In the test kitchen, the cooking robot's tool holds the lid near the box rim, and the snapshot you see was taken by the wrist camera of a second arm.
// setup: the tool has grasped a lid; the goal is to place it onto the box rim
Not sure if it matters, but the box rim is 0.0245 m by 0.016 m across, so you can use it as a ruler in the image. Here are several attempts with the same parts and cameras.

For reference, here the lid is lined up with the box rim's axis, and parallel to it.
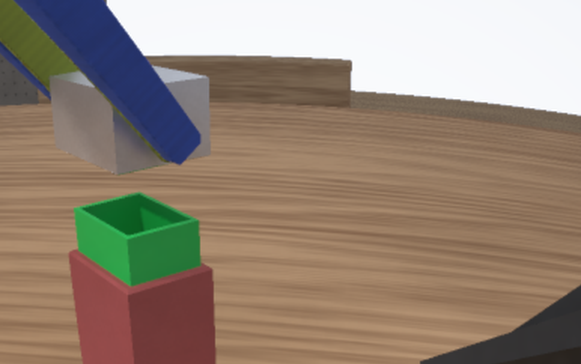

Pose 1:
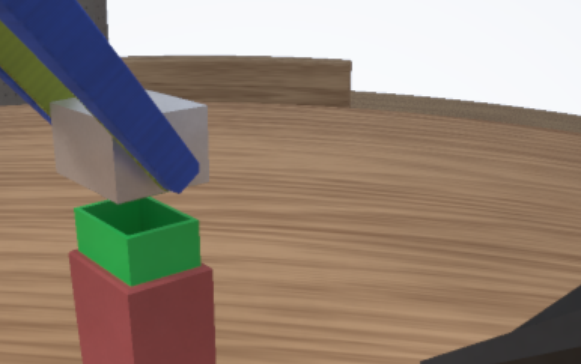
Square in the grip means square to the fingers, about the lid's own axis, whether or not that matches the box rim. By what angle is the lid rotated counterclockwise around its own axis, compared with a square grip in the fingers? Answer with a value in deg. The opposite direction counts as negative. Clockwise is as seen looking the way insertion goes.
0
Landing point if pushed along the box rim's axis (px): (131, 213)

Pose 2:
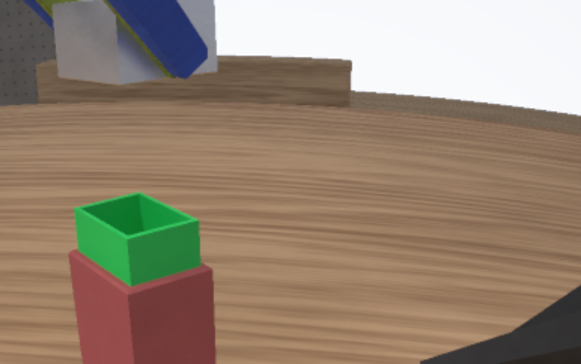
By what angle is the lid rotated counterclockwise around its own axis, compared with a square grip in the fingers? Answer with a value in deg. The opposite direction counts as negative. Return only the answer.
0
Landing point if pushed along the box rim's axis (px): (142, 211)

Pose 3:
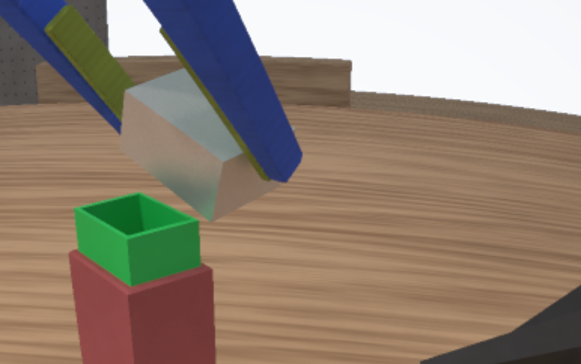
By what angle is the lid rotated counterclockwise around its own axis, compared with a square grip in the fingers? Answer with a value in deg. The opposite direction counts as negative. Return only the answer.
-2
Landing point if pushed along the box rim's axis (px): (200, 199)

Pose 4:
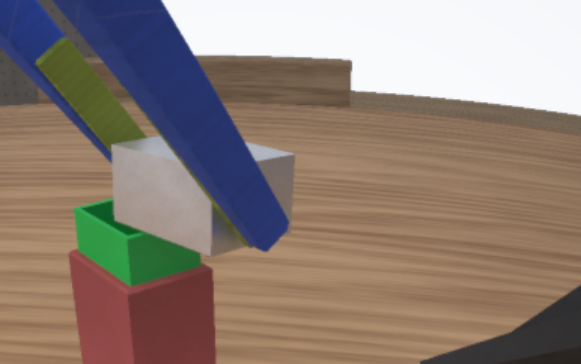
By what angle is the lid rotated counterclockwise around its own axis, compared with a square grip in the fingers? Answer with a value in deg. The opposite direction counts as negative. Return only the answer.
+8
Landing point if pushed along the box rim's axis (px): (200, 230)

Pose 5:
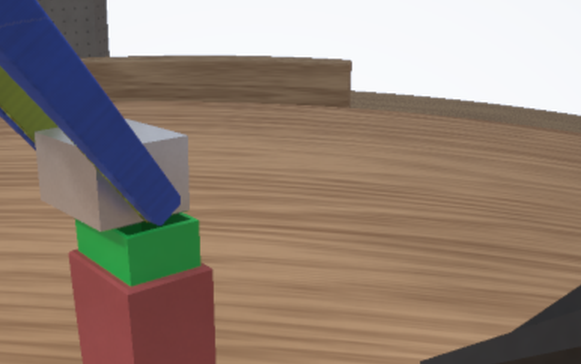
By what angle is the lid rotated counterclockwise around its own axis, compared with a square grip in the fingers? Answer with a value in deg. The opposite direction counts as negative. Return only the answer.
0
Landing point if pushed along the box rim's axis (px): (112, 211)

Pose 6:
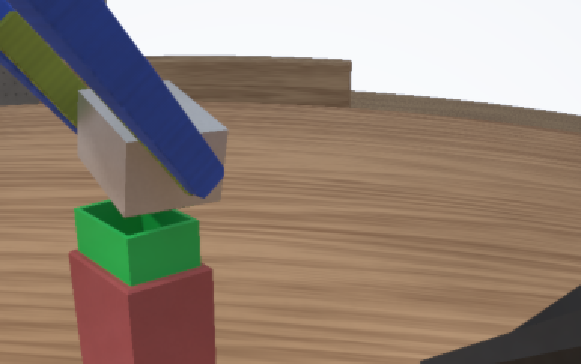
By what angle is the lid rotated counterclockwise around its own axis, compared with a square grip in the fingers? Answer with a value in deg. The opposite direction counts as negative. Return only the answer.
-7
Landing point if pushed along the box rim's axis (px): (147, 210)

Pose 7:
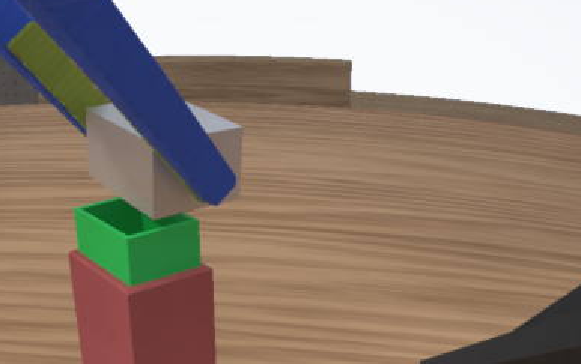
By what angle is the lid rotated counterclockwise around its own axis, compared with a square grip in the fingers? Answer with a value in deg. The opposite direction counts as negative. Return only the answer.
0
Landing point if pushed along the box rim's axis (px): (162, 204)
